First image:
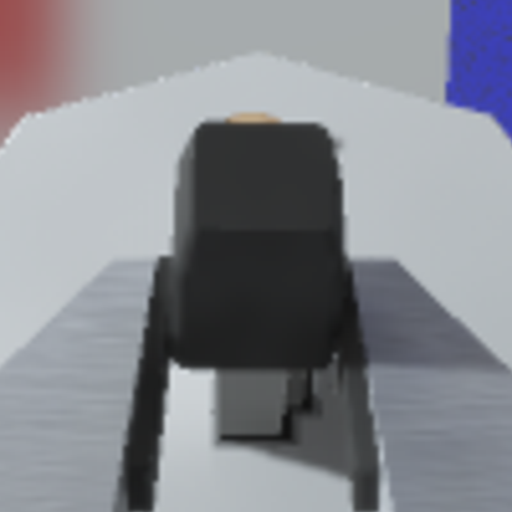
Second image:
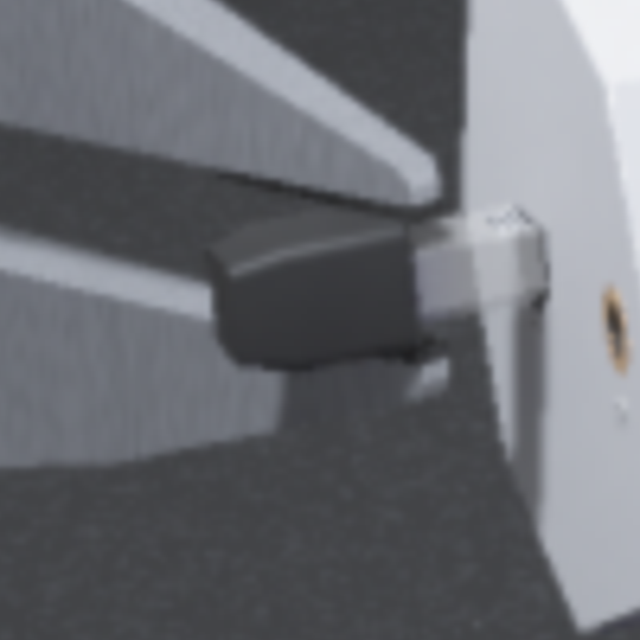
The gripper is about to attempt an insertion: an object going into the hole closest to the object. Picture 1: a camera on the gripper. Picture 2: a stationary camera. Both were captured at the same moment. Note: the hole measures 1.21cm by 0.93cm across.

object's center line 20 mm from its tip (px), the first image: (254, 279)
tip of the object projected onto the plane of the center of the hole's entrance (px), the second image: (532, 246)
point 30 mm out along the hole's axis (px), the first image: (260, 223)
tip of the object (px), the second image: (529, 246)
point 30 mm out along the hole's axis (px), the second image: (270, 295)
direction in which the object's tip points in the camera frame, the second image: [0.94, -0.12, 0.32]
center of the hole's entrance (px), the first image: (255, 388)
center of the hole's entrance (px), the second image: (532, 254)
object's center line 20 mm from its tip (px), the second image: (356, 280)
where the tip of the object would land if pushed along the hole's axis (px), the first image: (245, 388)
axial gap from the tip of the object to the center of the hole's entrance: 0.4 mm
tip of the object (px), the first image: (245, 386)
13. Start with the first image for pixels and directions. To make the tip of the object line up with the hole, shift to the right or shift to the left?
right
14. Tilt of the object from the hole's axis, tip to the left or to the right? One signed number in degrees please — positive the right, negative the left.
-2
